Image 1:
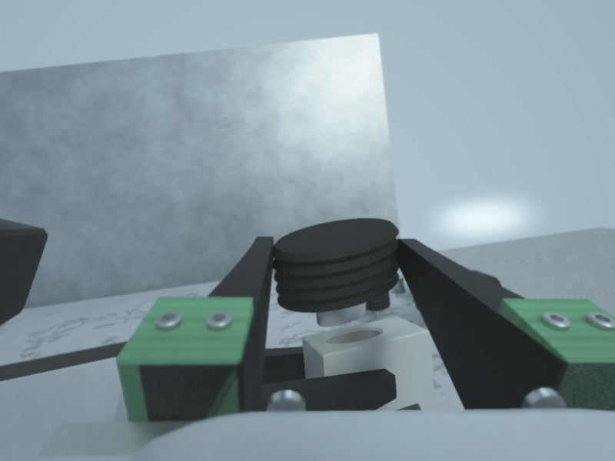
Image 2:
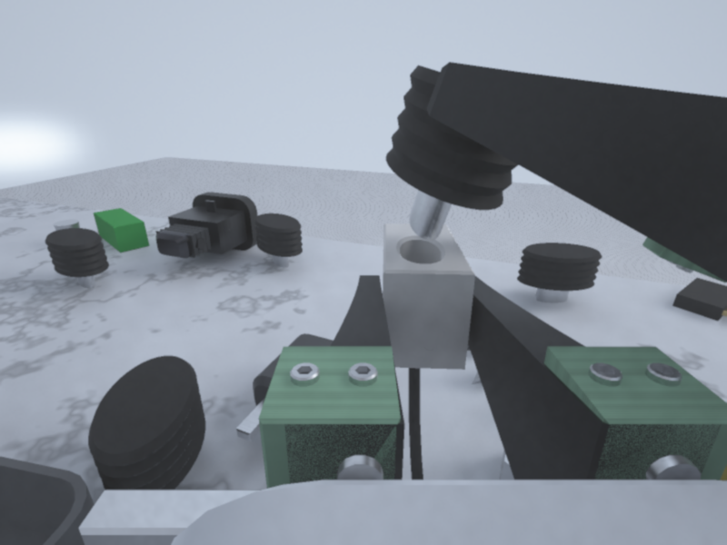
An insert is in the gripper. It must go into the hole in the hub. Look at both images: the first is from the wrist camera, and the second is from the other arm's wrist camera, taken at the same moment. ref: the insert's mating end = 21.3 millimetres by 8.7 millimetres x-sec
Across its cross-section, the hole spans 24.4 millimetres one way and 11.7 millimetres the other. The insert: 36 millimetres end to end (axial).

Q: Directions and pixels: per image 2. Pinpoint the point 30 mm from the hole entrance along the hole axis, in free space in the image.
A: (426, 137)

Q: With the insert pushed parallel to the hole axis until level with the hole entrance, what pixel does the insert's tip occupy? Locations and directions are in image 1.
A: (343, 337)

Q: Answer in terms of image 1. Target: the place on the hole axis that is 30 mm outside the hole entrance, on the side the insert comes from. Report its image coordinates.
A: (347, 261)

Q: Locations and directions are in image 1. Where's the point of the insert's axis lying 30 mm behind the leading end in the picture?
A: (337, 248)

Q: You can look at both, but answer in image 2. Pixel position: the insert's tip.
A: (423, 225)

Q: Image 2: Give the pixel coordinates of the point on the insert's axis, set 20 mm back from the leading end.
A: (450, 151)

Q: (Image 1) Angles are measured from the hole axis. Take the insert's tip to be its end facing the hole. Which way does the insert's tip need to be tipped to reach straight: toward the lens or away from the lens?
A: Toward the lens, by 17°.

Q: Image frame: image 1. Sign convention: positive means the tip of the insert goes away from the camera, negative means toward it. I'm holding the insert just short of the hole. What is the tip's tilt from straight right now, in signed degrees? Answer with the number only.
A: 17

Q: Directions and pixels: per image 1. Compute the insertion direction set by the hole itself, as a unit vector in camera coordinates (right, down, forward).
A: [0.08, 1.00, 0.05]

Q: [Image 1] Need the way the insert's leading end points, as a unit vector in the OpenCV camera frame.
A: [0.10, 0.94, 0.34]

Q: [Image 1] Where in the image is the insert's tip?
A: (342, 317)

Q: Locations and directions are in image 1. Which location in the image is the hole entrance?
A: (353, 334)

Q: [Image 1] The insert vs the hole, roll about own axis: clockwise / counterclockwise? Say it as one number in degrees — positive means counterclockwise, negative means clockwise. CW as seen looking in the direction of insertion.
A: -1

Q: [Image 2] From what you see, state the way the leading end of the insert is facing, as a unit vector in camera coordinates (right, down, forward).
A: [-0.26, 0.84, 0.47]

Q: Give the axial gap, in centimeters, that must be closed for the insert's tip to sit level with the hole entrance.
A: 0.80 cm

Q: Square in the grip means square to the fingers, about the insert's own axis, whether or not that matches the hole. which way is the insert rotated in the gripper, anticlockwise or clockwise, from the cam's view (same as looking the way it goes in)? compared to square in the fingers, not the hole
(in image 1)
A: anticlockwise

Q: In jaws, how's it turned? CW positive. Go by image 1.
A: -19°

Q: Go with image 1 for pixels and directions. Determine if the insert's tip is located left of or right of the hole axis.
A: Left

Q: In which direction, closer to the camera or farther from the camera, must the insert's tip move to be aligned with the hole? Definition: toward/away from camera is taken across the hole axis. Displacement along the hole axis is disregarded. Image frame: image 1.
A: Farther

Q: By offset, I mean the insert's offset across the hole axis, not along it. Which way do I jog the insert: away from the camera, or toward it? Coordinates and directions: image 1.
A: away

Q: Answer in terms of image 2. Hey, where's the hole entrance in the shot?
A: (420, 248)

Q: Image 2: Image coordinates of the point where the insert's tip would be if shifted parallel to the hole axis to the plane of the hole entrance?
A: (422, 253)
